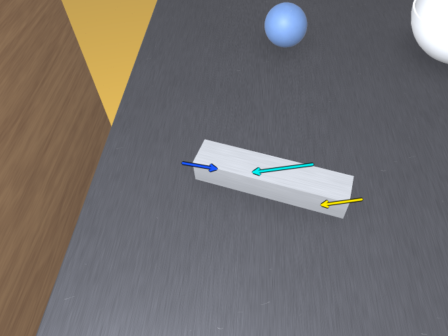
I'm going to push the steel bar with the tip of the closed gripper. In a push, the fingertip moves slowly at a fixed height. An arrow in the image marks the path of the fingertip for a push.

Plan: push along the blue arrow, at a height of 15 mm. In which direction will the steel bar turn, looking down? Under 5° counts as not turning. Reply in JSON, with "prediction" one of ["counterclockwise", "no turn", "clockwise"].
{"prediction": "no turn"}
